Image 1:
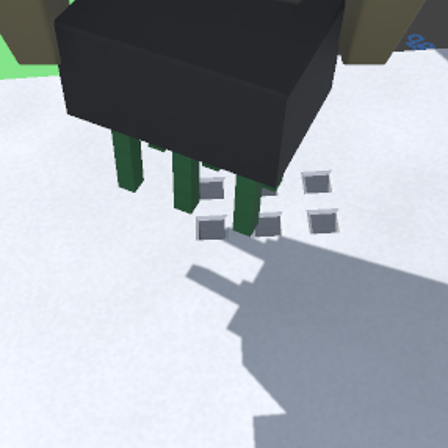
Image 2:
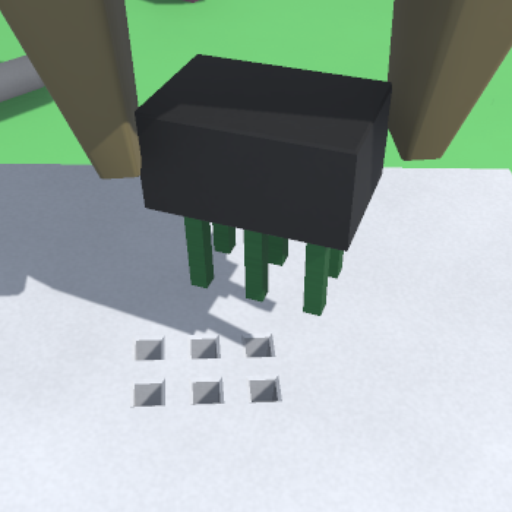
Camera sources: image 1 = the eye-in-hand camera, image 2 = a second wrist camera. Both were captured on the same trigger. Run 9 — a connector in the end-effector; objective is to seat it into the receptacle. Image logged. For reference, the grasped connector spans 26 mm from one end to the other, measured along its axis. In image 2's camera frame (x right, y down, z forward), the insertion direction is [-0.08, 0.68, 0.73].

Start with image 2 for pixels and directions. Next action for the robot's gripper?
Tilt the connector's tail end 5.2 degrees to the right and 3.4 degrees nearer to the camera, pivoting on its leading end. Roll it 26.4 degrees anticlockwise, as seen from its tail end. Shift the connector 7.7 mm to the left and 7.8 mm nearer to the camera. Then slide it straight in.
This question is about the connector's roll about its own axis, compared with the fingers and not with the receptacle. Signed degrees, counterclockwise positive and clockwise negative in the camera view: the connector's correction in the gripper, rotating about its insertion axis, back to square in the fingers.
26.2°
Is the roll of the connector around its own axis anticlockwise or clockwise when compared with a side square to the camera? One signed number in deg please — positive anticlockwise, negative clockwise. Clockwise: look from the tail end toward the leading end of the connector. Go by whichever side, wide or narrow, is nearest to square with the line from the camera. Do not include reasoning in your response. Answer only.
-20.1
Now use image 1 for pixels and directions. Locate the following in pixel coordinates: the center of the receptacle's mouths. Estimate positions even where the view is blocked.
[266, 204]
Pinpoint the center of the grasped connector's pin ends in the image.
[200, 183]
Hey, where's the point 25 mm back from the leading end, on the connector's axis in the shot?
[202, 17]
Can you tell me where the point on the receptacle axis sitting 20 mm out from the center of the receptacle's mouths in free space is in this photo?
[264, 92]
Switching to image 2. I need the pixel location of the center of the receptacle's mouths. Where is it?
[205, 367]
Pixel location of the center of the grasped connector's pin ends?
[267, 276]
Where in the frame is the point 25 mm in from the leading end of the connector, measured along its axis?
[267, 104]
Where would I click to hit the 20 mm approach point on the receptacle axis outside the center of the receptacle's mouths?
[208, 263]
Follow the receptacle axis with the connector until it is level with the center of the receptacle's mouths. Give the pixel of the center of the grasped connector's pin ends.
[260, 331]
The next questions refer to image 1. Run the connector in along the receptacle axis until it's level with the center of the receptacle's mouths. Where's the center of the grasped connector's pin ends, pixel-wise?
[207, 241]
